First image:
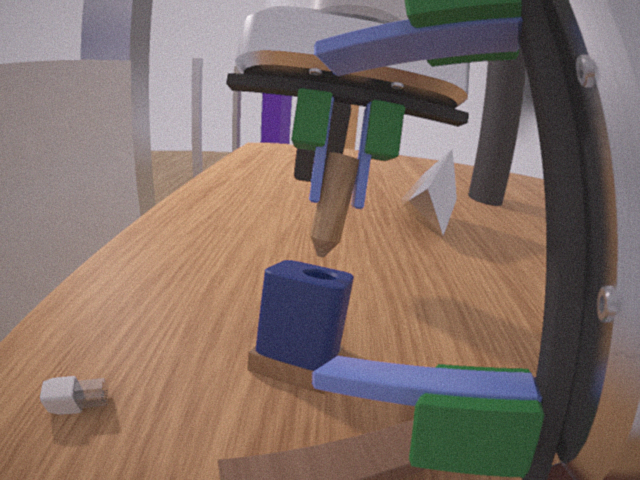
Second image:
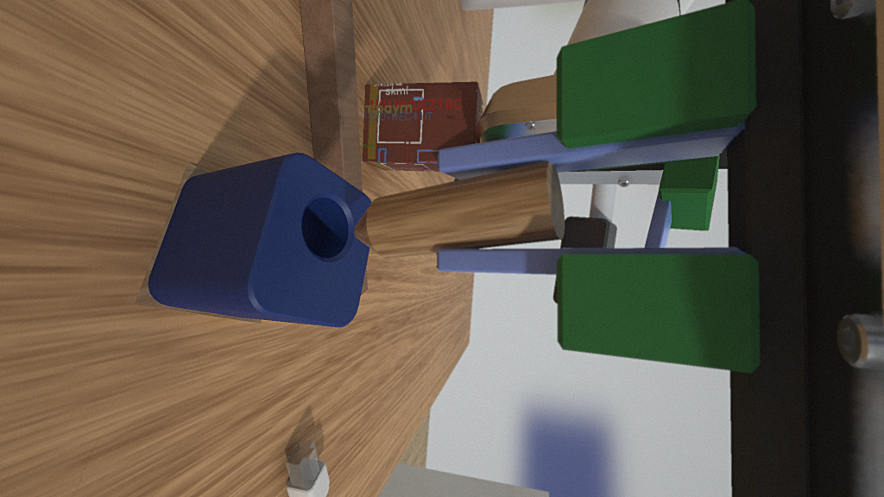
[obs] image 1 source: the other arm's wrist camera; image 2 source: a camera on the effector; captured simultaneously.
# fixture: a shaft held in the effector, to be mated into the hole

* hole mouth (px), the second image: (330, 227)
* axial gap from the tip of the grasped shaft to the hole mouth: 0.9 cm
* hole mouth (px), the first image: (320, 274)
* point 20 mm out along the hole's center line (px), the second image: (393, 222)

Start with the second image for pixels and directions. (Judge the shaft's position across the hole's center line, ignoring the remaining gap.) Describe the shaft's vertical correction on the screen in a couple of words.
Move it up

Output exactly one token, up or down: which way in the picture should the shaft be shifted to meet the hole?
up
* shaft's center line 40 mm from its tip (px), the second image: (516, 206)
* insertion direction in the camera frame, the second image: [-0.88, 0.03, 0.47]
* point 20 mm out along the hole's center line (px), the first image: (327, 232)
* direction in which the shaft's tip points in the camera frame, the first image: [-0.23, 0.96, 0.14]
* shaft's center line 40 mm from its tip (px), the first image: (340, 172)

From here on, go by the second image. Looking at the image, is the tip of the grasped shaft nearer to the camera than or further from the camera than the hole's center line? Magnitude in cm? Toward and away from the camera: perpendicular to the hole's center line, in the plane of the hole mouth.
further, 0.1 cm

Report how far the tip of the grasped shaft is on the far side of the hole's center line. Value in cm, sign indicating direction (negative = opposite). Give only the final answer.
0.1
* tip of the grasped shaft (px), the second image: (358, 232)

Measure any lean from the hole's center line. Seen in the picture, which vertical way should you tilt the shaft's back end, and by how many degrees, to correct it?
Down, 4°

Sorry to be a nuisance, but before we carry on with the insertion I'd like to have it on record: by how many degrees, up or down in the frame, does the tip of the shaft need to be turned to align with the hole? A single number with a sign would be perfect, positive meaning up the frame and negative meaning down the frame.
+4°
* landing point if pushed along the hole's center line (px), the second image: (333, 233)
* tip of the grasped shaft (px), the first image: (320, 256)
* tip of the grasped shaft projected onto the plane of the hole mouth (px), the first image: (317, 274)
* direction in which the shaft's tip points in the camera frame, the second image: [-0.88, 0.10, 0.47]
